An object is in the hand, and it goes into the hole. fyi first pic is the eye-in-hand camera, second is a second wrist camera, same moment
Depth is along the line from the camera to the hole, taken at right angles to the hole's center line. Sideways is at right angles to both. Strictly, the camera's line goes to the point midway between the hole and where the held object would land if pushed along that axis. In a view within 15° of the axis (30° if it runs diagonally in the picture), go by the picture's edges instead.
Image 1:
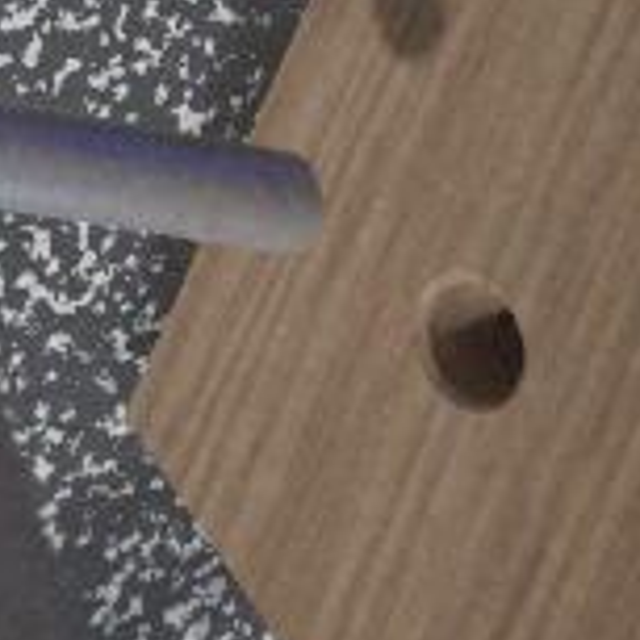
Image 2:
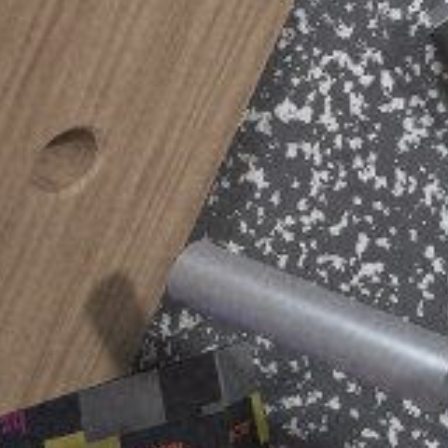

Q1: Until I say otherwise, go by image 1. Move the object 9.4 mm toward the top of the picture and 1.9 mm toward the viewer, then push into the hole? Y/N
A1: No. That move goes the wrong way. Tilt the object's back end 7° toward the top of the picture and 4° toward the viewer, pivoting on its leading end. Move the object 9.4 mm toward the bottom of the picture and 1.9 mm toward the viewer. Then slide it straight in.
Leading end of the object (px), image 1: [295, 202]
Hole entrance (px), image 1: [467, 339]
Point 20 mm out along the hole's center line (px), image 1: [353, 305]
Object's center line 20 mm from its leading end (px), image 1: [160, 180]
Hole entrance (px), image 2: [70, 163]
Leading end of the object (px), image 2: [185, 268]
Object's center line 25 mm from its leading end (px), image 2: [299, 315]
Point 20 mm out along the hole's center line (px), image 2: [147, 208]
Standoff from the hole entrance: 29.1 mm
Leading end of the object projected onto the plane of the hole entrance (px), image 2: [76, 200]
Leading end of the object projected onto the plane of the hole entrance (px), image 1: [459, 256]
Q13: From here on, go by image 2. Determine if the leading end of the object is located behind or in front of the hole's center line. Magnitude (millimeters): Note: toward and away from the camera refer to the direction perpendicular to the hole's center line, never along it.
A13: 8.0 mm behind
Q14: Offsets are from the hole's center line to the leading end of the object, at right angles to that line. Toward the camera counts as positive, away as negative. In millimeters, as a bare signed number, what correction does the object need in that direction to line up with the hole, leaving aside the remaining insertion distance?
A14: 8.0
